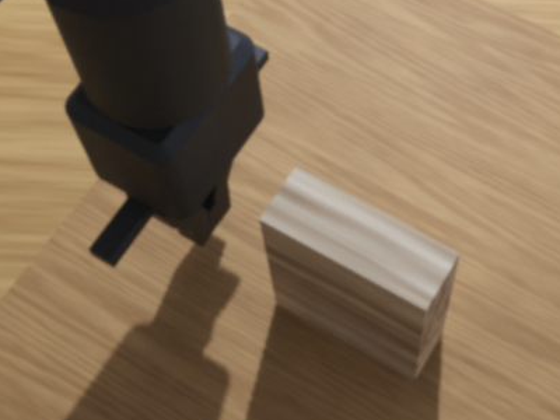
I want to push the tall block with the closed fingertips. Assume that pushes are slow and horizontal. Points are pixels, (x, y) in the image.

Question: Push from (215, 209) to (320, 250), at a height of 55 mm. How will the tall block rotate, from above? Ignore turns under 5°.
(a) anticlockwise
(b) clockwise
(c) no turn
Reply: c
